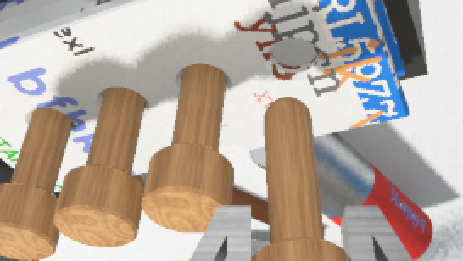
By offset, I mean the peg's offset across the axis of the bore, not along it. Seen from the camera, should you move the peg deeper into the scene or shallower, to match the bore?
Shallower
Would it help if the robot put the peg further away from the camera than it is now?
No
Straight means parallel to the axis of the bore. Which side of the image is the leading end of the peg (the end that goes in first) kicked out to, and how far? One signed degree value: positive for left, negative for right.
5°
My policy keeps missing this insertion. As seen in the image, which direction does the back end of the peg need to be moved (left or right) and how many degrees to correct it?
Left, 5 degrees
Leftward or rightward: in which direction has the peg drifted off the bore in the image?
Leftward
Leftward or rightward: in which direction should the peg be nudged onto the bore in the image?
Rightward
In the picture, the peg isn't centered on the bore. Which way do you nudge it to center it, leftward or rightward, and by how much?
Rightward, 1.0 mm
